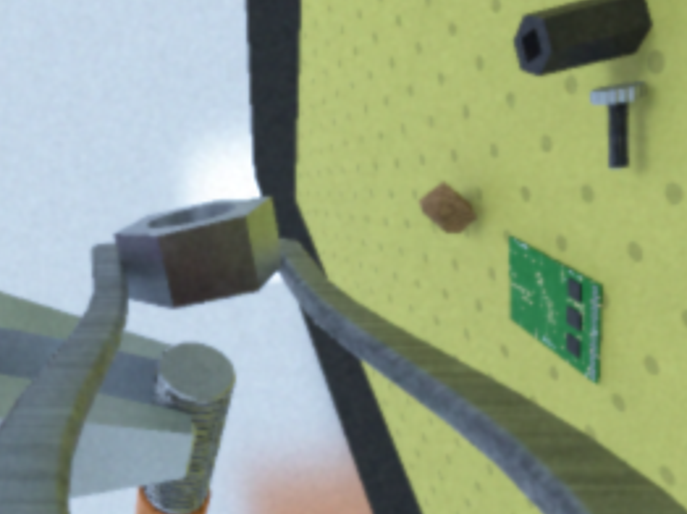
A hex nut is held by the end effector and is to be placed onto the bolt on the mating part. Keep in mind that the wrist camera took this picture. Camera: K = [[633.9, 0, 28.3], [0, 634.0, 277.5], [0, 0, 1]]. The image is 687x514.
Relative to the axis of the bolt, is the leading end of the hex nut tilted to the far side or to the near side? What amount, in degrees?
near side, 24°

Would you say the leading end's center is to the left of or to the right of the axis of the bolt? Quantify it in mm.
left, 1.2 mm

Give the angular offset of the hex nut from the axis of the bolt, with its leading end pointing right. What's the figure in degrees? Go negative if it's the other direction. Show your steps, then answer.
Leading end at (204, 283)
10 mm back along its center line: (194, 233)
If it were straight, that would be at (211, 242)
The difference has a component of 19.3 px left
At about 5.57 px/mm, that's 19.3 / 5.57 = 3.5 mm
Its back end leans asin(3.5 / 10) = 20° that way, so its leading end points right
=> 20

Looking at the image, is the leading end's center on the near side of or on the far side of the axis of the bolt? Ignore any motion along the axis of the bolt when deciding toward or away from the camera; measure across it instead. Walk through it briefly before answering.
Leading end at (204, 283), bolt at (196, 368)
Gap along the axis ≈ 16.2 mm
Pushed straight on, it lands at (194, 341)
Its miss has a component of 26.1 px to the far side
Scale that way ≈ 3.57 px/mm
Offset = 26.1 / 3.57 = 7.3 mm
=> far side

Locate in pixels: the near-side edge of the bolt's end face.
(191, 396)

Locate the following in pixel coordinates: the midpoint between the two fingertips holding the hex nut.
(191, 248)

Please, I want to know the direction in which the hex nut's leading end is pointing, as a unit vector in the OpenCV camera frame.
[0.25, 0.95, 0.20]

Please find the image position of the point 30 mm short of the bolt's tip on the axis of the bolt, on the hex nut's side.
(217, 251)
